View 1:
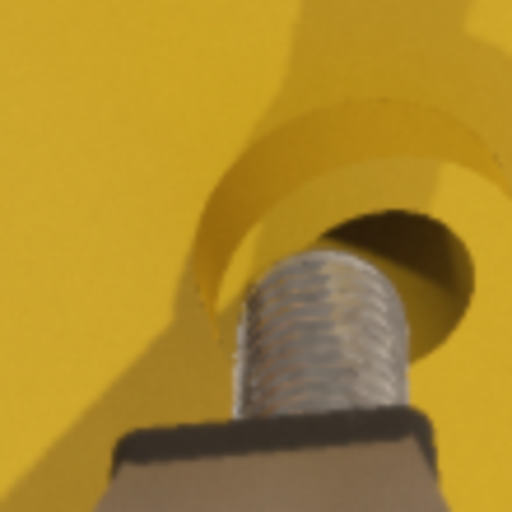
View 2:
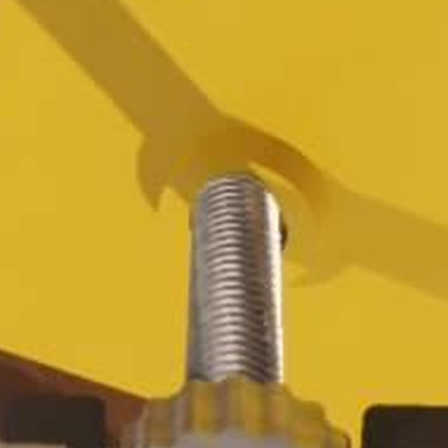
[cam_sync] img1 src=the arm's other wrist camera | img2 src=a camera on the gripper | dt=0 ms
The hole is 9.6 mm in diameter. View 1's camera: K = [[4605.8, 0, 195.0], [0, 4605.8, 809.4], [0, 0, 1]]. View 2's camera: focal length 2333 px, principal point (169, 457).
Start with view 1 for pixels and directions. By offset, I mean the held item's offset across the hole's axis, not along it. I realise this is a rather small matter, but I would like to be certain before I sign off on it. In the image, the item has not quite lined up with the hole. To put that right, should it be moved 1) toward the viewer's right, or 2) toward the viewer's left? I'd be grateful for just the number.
1
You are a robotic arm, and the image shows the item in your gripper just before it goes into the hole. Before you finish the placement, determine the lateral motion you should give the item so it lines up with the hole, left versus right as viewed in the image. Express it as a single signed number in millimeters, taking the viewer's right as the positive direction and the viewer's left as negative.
+2.8 mm
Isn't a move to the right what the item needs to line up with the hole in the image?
Yes
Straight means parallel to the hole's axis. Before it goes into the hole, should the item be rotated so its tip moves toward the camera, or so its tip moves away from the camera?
It should be rotated so its tip moves toward the camera.
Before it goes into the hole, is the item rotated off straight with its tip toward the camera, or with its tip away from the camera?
It's rotated with its tip away from the camera.
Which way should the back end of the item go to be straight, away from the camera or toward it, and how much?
Away from the camera, 16 degrees.
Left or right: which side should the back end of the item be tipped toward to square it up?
Right
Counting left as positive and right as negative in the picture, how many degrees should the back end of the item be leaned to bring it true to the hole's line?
-9°
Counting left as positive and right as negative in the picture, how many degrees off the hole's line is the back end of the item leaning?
9°
